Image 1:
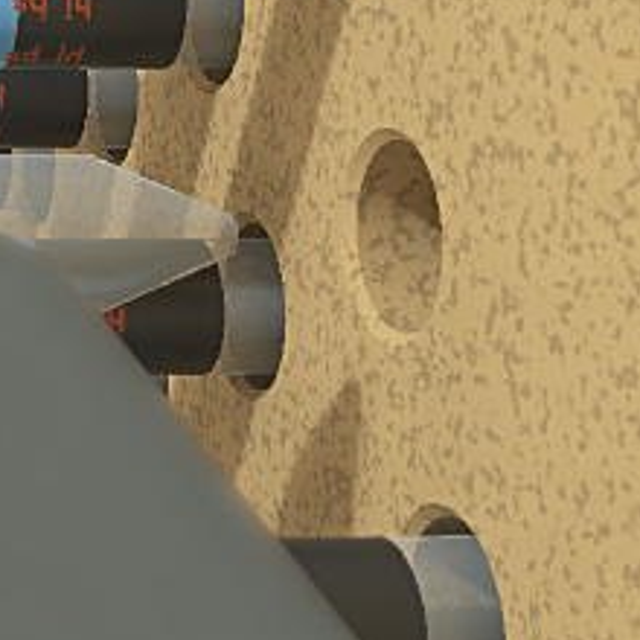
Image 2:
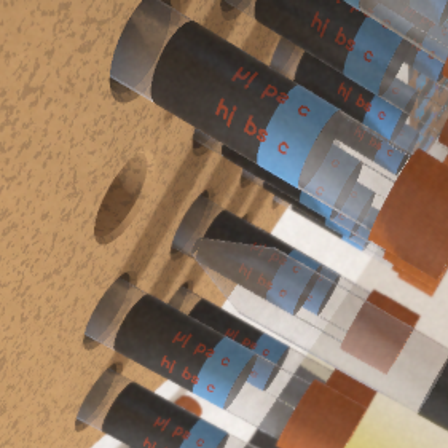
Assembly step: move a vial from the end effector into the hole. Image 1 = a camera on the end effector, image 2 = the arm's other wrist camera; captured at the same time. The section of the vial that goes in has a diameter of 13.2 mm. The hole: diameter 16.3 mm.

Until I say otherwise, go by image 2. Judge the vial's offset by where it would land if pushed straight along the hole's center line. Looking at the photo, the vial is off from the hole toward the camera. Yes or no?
Yes
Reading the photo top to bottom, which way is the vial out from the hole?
Toward the bottom
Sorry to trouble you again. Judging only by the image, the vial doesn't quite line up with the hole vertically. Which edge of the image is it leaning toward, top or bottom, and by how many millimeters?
Bottom, 1.1 mm
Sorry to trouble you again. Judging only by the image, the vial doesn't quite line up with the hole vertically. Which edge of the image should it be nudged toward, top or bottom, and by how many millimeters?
Top, 1.1 mm
